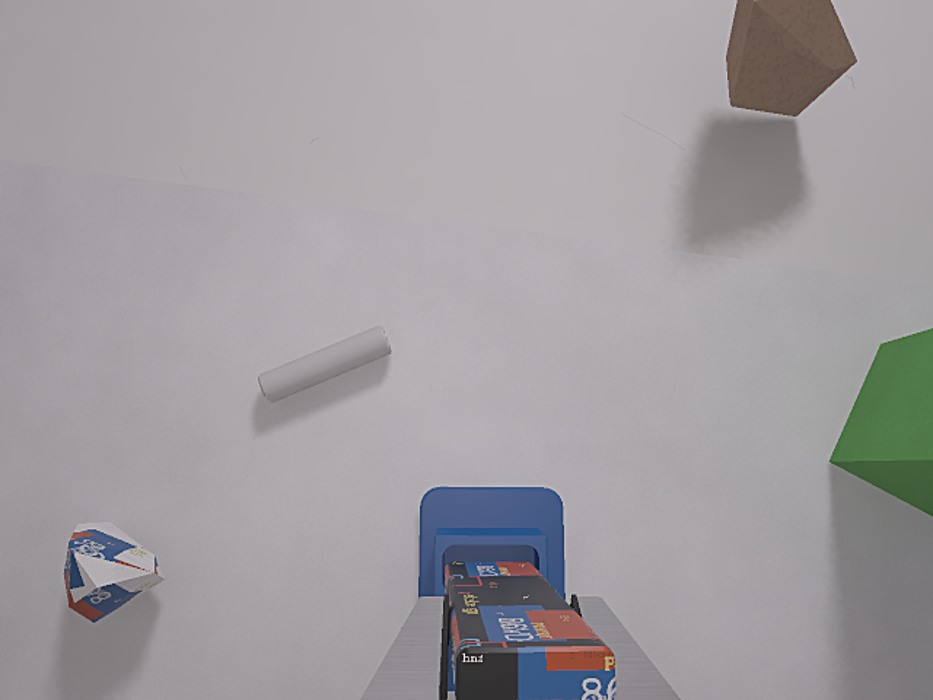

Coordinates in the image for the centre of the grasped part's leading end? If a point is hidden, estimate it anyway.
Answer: (489,580)
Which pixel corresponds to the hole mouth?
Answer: (490,569)
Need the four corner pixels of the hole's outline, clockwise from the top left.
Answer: (442,544), (539,544), (539,594), (441,593)
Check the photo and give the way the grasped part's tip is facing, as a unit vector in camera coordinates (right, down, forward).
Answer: [-0.06, 0.16, 0.99]
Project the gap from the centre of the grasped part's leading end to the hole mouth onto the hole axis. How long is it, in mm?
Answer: Unclear when looking along the axis: about 0 to 18 mm. A side view would settle it.
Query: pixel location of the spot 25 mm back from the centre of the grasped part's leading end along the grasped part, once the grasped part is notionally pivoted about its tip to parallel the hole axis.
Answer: (493,600)
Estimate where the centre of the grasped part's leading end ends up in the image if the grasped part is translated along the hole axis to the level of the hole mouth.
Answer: (487,572)
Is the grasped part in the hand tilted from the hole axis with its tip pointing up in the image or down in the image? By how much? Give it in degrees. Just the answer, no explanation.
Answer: Up, 1 degree
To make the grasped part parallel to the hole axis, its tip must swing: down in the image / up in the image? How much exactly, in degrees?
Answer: Down, 1 degree
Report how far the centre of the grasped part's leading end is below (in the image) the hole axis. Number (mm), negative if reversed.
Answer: +0.9
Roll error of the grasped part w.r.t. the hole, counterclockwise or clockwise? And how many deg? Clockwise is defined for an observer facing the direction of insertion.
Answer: 0 degrees
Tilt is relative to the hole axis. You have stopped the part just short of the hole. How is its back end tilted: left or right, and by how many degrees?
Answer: Right, 3°
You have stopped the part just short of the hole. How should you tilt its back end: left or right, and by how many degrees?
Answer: Left, 3°
